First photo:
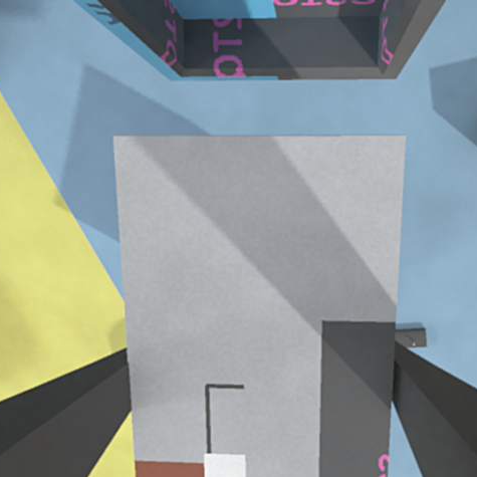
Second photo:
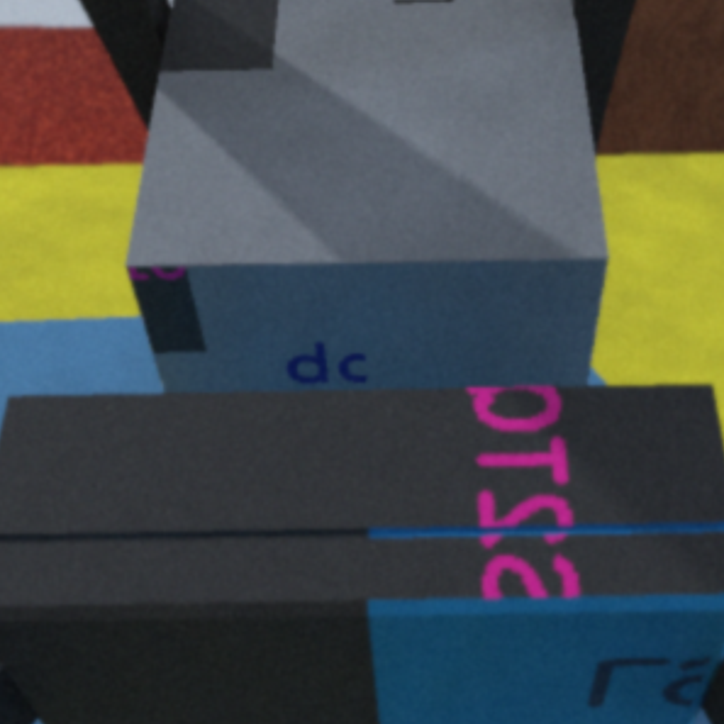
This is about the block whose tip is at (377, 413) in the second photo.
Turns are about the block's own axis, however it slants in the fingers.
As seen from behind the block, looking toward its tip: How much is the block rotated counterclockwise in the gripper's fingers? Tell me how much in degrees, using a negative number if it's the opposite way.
3
